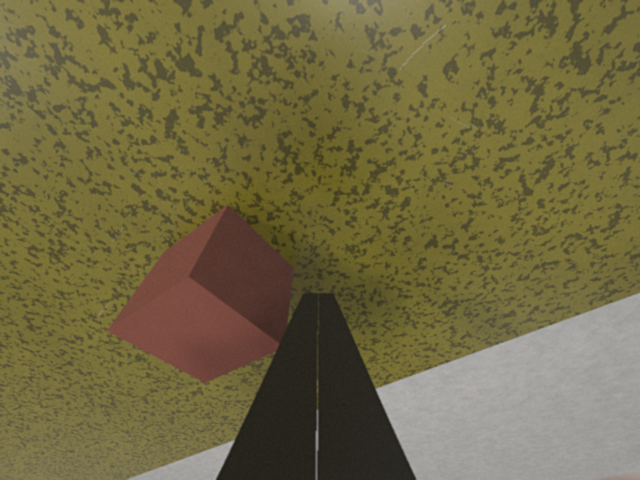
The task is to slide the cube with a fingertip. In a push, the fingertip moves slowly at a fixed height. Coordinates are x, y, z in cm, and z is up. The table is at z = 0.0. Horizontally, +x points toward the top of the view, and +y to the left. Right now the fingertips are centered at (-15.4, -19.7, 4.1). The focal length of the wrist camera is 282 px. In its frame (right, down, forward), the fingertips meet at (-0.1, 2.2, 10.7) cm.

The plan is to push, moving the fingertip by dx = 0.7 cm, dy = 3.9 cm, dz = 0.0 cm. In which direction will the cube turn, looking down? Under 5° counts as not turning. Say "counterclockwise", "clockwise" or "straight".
counterclockwise

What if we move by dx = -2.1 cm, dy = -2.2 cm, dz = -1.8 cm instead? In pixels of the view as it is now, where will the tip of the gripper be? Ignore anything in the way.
(365, 298)

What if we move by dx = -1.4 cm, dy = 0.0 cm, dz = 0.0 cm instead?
(318, 320)

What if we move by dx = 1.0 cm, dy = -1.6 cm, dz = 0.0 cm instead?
(363, 278)

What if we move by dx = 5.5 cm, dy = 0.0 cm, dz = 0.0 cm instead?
(317, 152)

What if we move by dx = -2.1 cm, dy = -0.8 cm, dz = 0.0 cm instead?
(336, 331)

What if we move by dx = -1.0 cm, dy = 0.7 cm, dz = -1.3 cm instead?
(301, 291)
